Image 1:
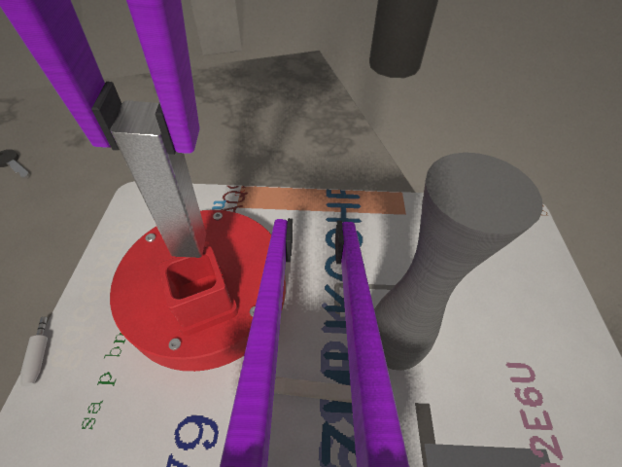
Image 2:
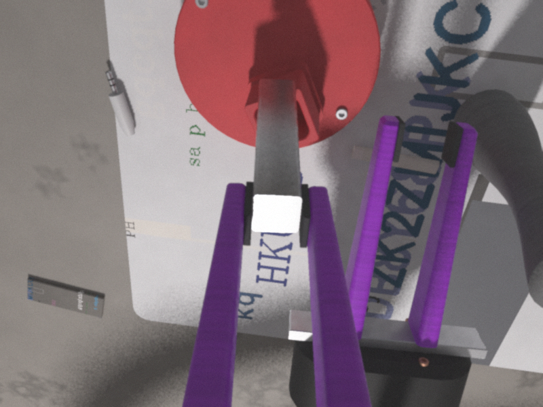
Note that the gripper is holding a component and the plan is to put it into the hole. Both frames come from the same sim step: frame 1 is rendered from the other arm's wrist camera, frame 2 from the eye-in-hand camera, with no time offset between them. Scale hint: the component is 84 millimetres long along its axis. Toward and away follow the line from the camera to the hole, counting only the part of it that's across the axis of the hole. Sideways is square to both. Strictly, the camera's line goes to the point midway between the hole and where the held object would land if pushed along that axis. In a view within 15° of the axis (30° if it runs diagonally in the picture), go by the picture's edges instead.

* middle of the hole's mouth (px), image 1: (190, 274)
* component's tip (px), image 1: (188, 243)
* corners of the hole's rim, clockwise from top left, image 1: (164, 265), (206, 251), (218, 284), (173, 301)
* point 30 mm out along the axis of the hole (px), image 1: (174, 241)
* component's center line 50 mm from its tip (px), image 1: (166, 183)
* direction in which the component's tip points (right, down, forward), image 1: [-0.10, 0.54, 0.84]
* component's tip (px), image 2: (276, 95)
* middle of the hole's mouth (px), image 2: (281, 123)
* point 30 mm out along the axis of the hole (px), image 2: (276, 153)
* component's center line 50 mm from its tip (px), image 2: (276, 156)
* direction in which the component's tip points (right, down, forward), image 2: [0.01, -0.64, 0.77]
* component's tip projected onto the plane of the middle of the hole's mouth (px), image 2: (277, 91)
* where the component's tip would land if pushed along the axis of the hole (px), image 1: (191, 249)
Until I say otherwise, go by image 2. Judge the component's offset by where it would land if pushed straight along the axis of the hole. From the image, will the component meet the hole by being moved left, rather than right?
No
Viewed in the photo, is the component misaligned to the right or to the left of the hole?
Left
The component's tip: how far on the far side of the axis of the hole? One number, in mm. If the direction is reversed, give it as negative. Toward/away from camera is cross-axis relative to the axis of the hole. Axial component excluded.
-16.0
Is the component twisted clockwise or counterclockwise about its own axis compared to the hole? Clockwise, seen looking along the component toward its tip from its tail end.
clockwise
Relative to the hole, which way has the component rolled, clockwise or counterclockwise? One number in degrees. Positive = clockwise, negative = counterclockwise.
24.4
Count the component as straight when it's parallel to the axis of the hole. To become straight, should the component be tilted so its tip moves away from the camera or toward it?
It should be tilted so its tip moves away from the camera.
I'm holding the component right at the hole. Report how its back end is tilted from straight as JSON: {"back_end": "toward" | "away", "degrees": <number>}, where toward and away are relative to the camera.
{"back_end": "away", "degrees": 4.1}
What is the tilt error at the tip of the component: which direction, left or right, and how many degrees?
Left, 5.3°
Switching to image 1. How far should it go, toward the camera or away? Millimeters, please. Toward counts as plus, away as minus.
+15.7 mm
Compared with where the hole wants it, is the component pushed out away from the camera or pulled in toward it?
Pushed out
